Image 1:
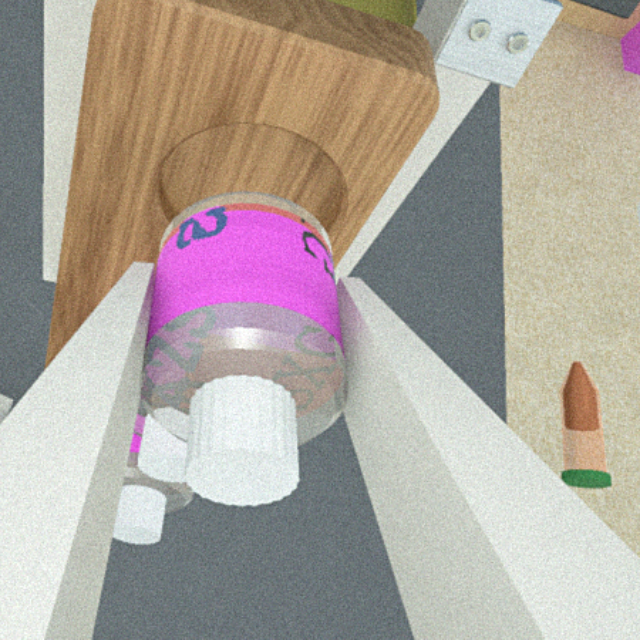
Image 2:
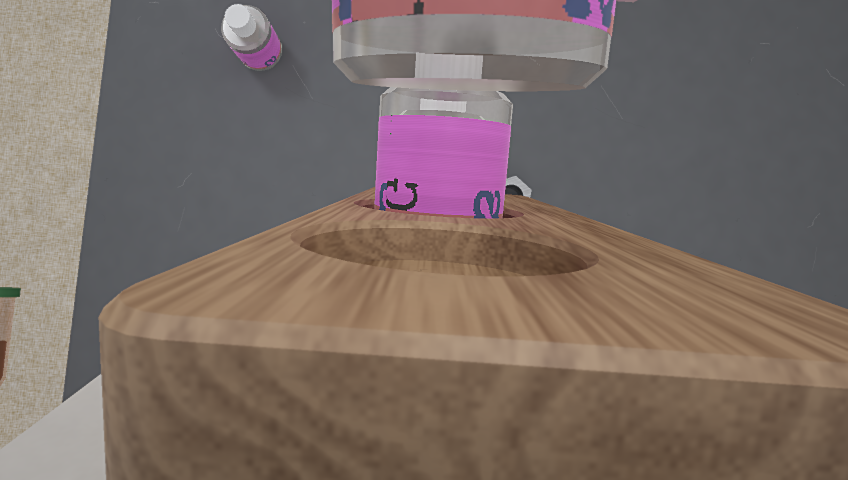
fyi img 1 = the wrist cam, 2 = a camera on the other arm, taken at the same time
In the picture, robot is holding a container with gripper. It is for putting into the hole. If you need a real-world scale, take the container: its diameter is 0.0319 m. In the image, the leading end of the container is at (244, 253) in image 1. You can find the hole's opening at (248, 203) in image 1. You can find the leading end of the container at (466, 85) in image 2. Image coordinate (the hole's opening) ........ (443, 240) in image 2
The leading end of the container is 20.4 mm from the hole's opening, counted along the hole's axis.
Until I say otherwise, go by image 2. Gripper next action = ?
Tilt the container's tail end 6 deg away from the camera, pivoting on its leading end. Shift the container 6.4 mm away from the camera. Then slide it straight in.
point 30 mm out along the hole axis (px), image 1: (236, 314)
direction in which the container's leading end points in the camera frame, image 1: [0.05, -0.72, 0.69]
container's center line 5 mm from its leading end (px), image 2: (468, 42)
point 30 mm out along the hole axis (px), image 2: (459, 17)
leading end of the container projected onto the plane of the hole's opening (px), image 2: (453, 248)
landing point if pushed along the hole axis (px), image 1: (252, 180)
